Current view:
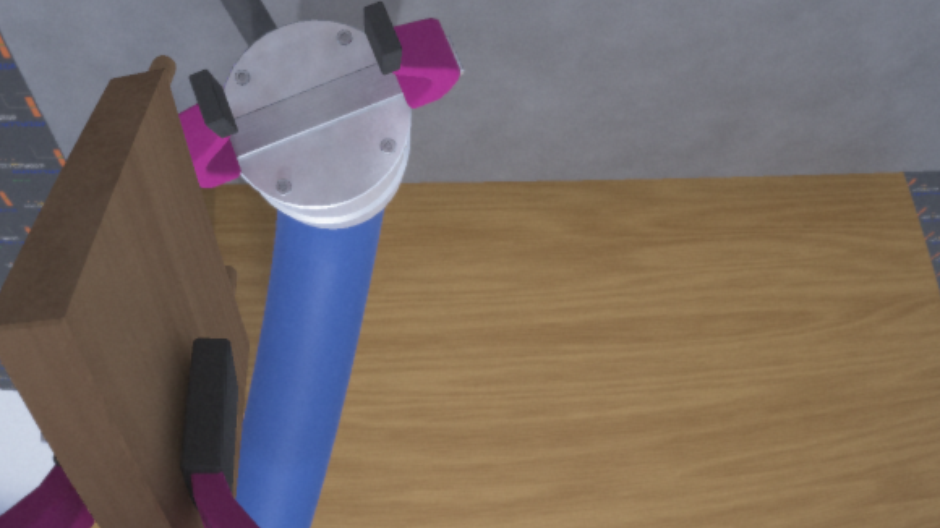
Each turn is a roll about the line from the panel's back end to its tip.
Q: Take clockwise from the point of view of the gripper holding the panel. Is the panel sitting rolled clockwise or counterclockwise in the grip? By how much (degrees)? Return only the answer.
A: Counterclockwise, 10 degrees

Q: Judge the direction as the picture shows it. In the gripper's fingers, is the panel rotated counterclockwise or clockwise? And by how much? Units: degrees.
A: Counterclockwise, 10 degrees
